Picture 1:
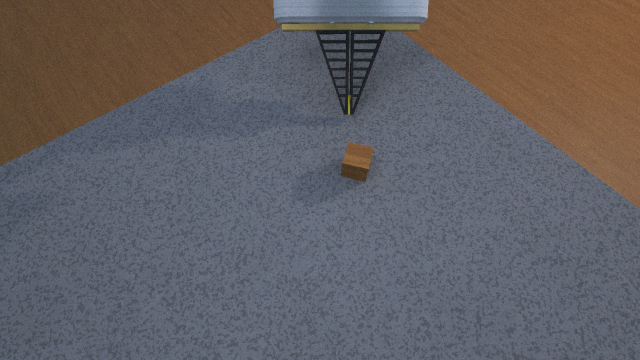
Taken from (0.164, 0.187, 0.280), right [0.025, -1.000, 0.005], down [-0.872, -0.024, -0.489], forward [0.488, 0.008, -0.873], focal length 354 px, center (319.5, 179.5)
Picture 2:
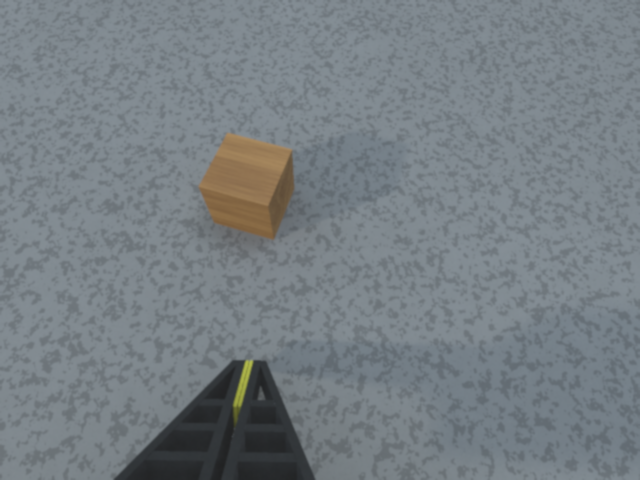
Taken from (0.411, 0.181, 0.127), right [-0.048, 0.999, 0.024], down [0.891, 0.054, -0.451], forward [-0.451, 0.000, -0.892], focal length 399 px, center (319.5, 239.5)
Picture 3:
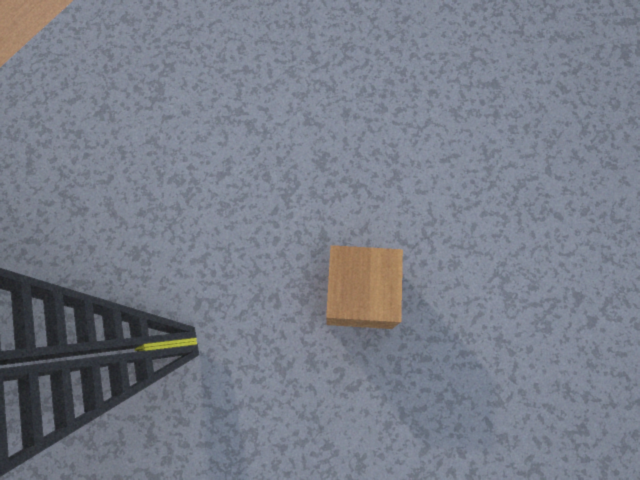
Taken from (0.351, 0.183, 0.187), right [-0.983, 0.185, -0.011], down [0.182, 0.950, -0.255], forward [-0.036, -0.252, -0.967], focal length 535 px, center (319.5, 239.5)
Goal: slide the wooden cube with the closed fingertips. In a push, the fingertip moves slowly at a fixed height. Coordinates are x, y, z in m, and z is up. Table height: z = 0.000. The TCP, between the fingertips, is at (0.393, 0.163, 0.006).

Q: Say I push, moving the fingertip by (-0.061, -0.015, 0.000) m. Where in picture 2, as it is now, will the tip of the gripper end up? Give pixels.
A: (229, 191)

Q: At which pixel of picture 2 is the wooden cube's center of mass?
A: (251, 187)

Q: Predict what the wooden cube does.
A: It slides, and turns clockwise by about 25° (seen from above).

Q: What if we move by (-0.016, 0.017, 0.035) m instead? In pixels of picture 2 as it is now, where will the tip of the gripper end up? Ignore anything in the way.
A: (314, 278)
